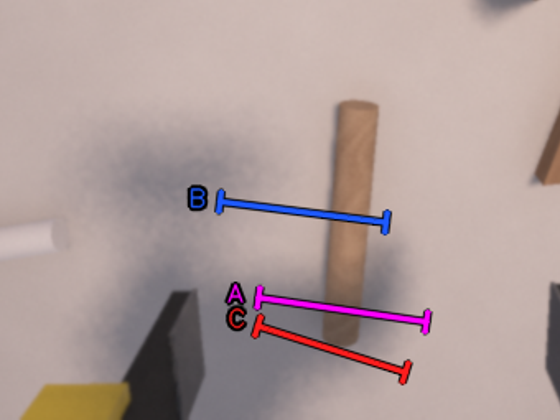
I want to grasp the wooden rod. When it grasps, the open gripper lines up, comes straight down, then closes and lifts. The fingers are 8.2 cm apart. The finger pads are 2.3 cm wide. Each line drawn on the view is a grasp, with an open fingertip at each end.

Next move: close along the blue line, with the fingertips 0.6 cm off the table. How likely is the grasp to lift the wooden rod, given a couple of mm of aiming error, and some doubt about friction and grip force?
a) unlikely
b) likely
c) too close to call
b
